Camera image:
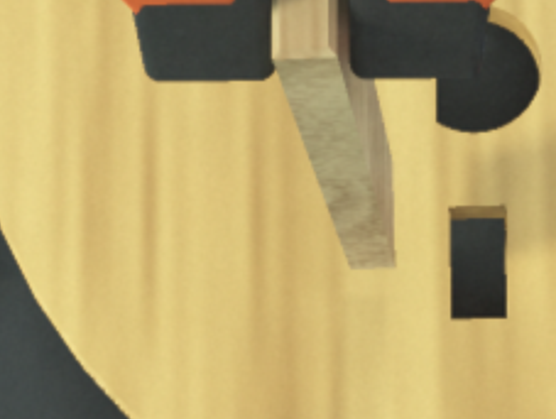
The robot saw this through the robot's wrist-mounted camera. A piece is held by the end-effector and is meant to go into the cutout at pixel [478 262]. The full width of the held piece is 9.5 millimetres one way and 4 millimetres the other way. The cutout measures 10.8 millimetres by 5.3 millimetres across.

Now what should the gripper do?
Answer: Swing the piece's upper end 3° to the right and 5° further from the camera, pivoting on its tip. Move the piece 9.6 mm to the right and 1.9 mm nearer to the camera. Then push it straight in.
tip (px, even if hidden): [372, 217]
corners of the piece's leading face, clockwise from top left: [354, 171], [388, 169], [390, 264], [356, 265]
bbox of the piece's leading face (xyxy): [354, 169, 390, 265]
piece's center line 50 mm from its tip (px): [312, 11]
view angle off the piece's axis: 16°
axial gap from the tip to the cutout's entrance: 6.9 mm
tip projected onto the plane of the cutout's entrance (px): [374, 243]
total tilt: 6°
